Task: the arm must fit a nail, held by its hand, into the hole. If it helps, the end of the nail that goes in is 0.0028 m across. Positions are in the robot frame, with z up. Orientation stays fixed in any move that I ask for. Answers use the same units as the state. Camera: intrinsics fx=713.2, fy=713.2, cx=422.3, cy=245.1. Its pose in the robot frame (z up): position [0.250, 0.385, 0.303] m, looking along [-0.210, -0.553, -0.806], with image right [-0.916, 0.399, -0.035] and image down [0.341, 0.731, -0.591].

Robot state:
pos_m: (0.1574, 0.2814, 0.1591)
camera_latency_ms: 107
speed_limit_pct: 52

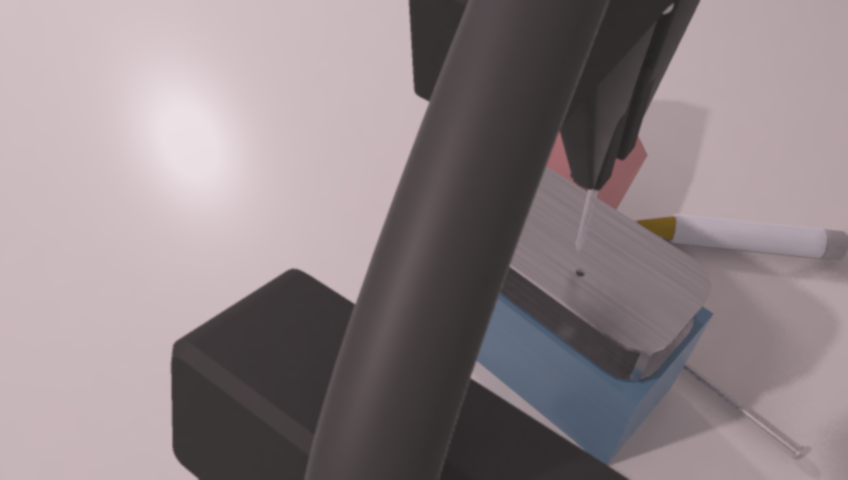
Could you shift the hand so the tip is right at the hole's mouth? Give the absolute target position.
(0.1579, 0.2853, 0.1531)

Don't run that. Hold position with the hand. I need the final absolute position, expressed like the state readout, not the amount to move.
(0.1574, 0.2814, 0.1591)
